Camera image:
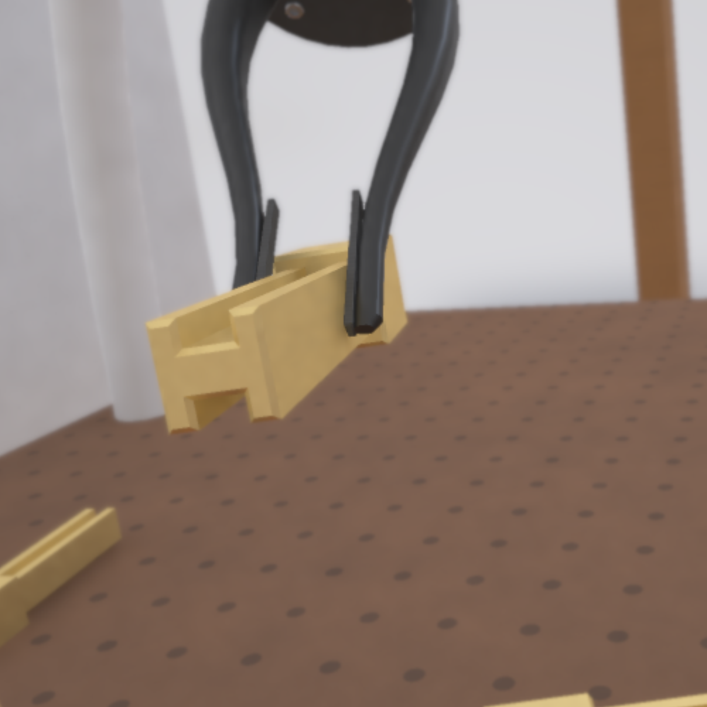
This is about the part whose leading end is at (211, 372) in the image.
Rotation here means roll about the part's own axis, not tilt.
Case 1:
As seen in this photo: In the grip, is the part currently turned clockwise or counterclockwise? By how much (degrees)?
3 degrees counterclockwise
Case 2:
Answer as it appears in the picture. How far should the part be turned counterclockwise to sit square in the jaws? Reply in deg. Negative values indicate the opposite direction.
-3
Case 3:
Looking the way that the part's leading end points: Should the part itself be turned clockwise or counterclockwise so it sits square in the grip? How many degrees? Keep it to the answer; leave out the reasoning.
3 degrees counterclockwise
